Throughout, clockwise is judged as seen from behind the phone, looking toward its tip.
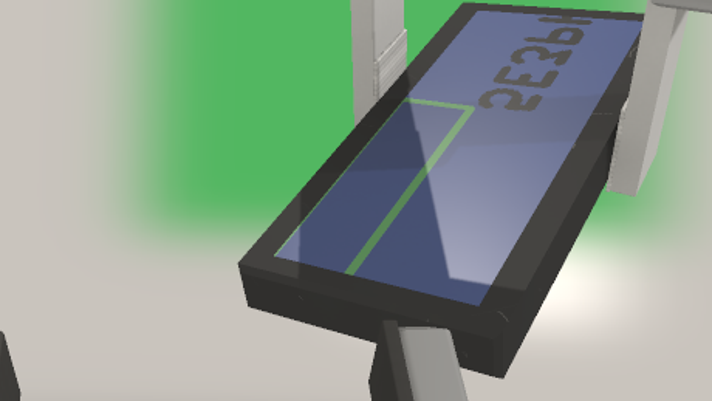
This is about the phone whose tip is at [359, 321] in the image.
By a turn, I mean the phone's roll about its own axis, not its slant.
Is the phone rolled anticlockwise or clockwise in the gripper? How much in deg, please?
5 degrees clockwise
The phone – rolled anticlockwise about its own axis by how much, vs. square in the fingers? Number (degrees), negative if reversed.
-5
